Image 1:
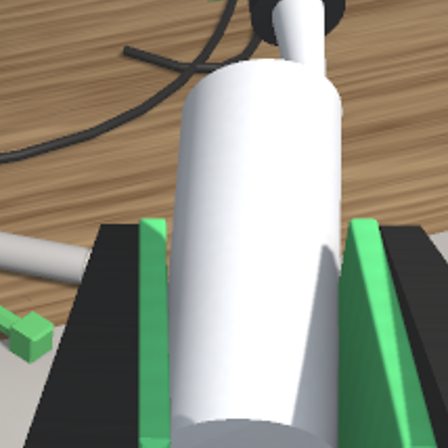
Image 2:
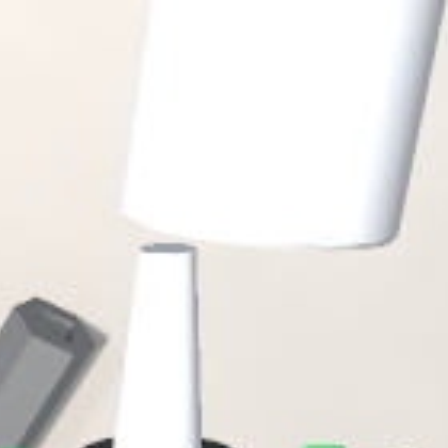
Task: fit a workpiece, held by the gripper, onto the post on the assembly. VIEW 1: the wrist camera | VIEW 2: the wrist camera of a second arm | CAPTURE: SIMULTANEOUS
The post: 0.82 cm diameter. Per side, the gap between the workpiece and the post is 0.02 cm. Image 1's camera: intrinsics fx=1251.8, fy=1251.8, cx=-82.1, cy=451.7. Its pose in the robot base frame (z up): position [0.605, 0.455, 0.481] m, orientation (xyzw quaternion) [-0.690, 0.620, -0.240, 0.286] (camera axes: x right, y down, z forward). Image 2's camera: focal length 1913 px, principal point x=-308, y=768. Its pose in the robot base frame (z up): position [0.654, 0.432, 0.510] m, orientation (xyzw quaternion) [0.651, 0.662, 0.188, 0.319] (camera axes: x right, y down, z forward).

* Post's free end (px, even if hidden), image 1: x=308, y=100
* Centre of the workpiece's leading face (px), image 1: x=260, y=111
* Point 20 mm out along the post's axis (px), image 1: x=336, y=316
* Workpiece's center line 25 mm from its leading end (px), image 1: x=247, y=394
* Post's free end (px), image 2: x=167, y=248
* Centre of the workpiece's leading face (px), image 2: x=254, y=227
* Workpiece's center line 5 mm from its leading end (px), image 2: x=275, y=106
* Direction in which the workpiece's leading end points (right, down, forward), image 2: [-0.05, 0.91, 0.42]
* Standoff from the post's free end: 0.08 cm
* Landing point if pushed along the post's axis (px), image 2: x=253, y=245
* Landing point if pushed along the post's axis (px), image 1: x=259, y=103
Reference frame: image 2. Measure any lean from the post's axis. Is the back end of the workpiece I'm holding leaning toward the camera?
No.
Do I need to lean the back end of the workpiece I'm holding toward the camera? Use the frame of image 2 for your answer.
Yes.
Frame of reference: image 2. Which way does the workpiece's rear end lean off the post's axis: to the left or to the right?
Right
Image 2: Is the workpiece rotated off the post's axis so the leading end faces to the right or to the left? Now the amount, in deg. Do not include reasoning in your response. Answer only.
Left, 6°
